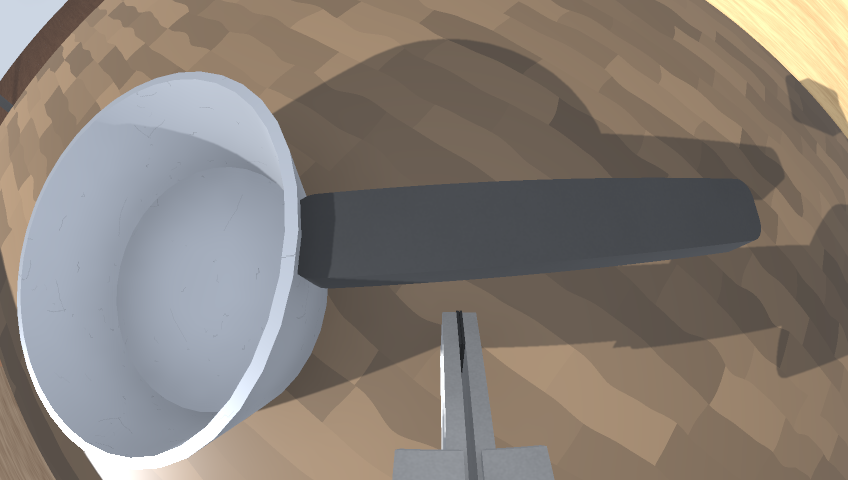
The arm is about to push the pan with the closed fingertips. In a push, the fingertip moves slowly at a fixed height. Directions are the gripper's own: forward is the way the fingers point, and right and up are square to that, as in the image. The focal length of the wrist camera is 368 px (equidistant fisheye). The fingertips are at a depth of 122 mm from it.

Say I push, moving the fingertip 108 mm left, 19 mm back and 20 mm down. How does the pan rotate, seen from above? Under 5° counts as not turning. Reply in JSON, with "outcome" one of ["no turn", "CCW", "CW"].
{"outcome": "CW"}

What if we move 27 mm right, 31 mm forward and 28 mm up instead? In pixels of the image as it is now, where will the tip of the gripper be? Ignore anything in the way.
(527, 224)

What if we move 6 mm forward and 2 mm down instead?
(455, 329)

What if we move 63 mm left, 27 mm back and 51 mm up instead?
(203, 228)
